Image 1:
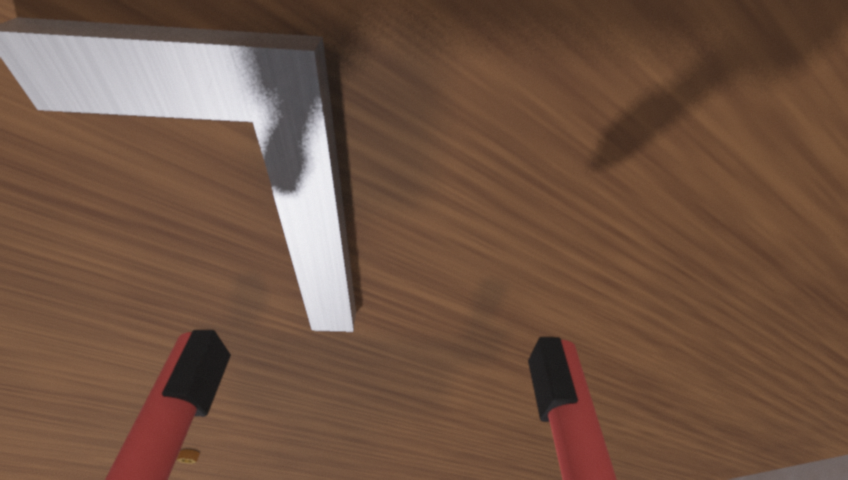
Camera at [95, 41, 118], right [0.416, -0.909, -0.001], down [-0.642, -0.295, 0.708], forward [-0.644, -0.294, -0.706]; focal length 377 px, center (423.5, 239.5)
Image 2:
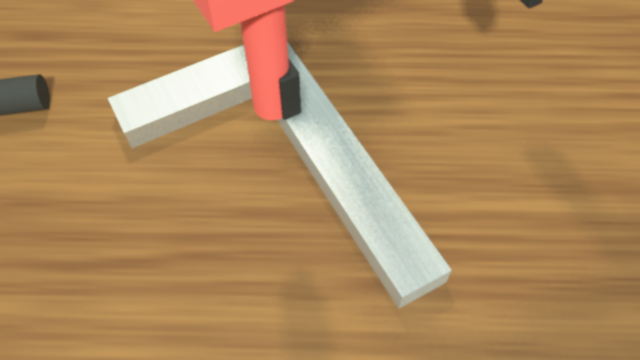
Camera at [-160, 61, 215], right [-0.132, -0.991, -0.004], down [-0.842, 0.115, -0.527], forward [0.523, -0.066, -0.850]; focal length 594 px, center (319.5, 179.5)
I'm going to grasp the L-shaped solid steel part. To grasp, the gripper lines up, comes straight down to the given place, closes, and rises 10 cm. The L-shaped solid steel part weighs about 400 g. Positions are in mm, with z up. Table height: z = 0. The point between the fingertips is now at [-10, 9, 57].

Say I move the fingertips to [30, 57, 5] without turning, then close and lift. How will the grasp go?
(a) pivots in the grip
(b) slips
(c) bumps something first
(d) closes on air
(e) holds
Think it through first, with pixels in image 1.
Open fingertips: [130, 94] and [450, 106]
Their height above the table: 5 mm
Way in: a finger hits the L-shaped solid steel part at [104, 80].
Answer: c
